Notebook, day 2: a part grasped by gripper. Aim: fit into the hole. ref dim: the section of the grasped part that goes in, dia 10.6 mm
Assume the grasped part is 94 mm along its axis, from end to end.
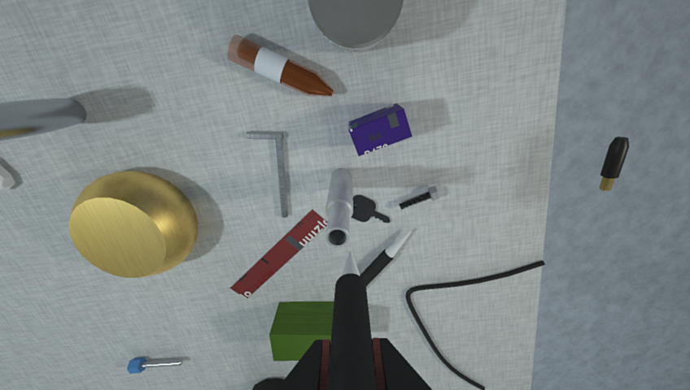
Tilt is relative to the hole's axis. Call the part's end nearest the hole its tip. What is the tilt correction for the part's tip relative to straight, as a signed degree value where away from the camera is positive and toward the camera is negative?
-9°
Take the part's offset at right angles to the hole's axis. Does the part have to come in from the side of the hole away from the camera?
No
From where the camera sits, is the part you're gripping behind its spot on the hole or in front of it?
In front
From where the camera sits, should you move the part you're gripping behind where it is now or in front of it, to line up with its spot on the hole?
Behind
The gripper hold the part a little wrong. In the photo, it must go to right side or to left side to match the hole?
Left side
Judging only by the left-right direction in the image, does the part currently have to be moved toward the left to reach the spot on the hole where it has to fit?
Yes
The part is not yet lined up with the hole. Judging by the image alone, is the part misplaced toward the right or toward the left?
Toward the right
